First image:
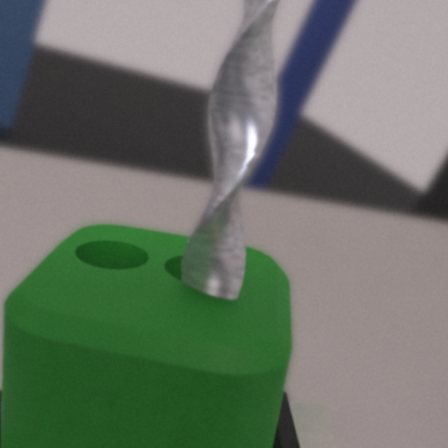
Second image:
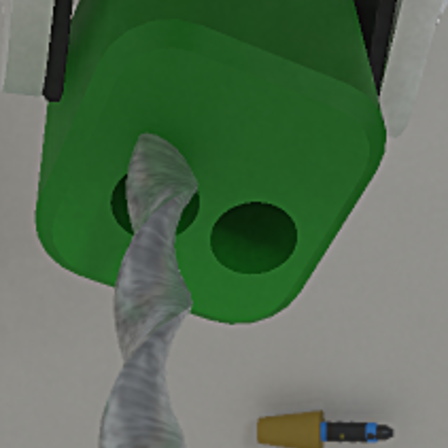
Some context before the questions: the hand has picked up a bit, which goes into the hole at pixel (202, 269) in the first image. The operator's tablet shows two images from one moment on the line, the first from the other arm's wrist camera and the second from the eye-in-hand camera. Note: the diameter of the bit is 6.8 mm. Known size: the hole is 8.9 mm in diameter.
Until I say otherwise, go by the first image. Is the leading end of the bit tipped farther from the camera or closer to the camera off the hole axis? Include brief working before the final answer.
If it were straight, the bit would be seen about 65° from end-on
It's seen about 69° from end-on
Its rear end leans 69 - 65 = 4° farther from the camera, so its leading end points closer to the camera
Answer: closer
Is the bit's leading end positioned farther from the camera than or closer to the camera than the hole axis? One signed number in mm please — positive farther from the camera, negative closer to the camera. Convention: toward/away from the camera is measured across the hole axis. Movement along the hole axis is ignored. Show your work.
The first image: leading end at [208, 288], hole at [202, 269]
The second image: leading end at [164, 157], hole at [155, 203]
Let g be the gap along the axis, d the offset away from the first image's camera, and s the offset to the right in the first image
s ≈ 1.0 mm
In the first image it looks -1.9 mm out along the axis: 0.92 g + 0.39 d = -1.9
In the second image it looks -4.4 mm out along the axis: 0.55 g + 0.78 d - 0.29 s = -4.4
Solving: g = 0.2 mm, d = -5.4 mm
Answer: -5.4
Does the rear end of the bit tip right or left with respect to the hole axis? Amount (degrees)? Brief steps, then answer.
Leading end at [208, 288]
20 mm back along its center line: [242, 102]
If it were straight, that would be at [236, 102]
The difference has a component of 6.4 px right
At about 10.27 px/mm, that's 6.4 / 10.27 = 0.6 mm
Its rear end leans asin(0.6 / 20) = 2° that way, so its leading end points left
Answer: right, 2 deg
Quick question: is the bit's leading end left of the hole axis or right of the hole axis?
right
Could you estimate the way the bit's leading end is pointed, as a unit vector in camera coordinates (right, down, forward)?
[-0.14, 0.95, 0.27]
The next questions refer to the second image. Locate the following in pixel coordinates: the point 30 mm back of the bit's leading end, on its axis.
[148, 369]
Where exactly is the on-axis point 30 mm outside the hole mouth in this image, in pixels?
[156, 403]
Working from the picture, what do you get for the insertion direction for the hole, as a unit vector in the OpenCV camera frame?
[0.01, -0.69, 0.73]
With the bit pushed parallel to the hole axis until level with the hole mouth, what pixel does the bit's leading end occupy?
[164, 155]
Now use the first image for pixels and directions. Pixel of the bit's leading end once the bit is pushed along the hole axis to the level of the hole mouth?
[208, 290]
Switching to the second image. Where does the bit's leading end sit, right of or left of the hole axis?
right
